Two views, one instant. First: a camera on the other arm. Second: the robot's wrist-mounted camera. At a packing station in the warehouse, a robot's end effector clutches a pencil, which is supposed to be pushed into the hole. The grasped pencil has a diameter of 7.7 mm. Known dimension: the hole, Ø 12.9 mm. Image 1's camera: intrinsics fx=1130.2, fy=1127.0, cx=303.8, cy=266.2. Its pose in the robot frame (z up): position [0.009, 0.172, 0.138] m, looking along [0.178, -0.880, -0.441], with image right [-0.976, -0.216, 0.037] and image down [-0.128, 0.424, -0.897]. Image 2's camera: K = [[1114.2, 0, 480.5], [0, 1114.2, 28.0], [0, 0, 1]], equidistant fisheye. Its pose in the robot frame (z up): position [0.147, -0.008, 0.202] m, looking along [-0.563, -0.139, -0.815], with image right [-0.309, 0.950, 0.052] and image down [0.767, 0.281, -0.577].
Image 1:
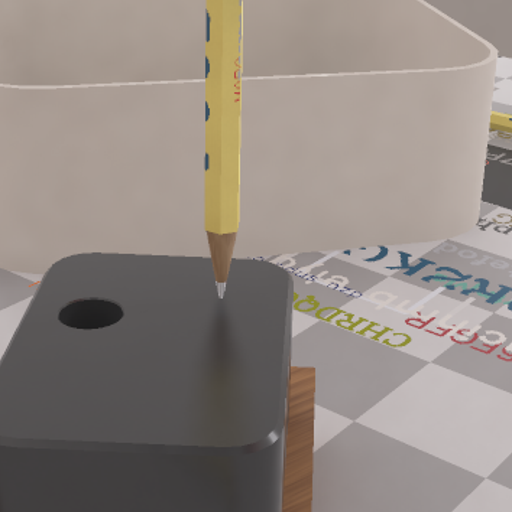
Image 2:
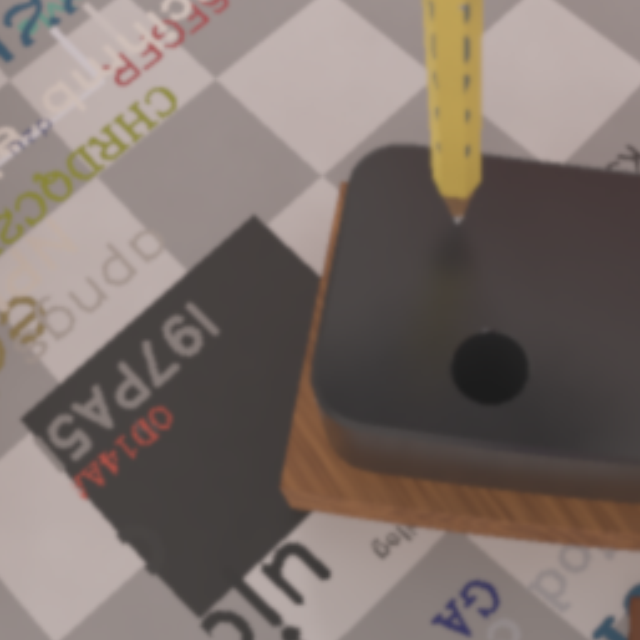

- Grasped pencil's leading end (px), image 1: [220, 297]
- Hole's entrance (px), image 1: [90, 312]
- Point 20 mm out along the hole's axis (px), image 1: [86, 222]
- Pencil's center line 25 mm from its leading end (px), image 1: [222, 184]
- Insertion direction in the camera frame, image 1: [-0.04, 0.90, 0.44]
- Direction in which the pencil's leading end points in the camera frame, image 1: [-0.04, 0.92, 0.40]
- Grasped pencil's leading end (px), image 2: [457, 221]
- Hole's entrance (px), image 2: [490, 367]
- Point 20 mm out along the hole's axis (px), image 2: [498, 325]
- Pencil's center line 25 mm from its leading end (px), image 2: [456, 150]
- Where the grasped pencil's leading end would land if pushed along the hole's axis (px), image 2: [457, 221]
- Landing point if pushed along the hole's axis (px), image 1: [220, 298]
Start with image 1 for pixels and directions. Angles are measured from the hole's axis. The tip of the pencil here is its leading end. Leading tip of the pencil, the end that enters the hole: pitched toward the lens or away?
Toward the lens
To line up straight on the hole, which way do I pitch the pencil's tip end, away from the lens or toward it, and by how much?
Away from the lens, 2.6°
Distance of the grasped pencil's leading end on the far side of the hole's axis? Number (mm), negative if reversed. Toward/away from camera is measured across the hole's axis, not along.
+4.8
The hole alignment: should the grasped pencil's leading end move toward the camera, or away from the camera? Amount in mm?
4.8 mm toward
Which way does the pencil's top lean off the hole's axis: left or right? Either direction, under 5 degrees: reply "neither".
neither
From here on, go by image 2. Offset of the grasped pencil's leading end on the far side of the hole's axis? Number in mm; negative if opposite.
+25.6
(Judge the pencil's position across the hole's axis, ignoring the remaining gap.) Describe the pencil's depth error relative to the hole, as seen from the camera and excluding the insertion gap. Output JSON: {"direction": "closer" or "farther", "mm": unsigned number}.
{"direction": "farther", "mm": 25.6}
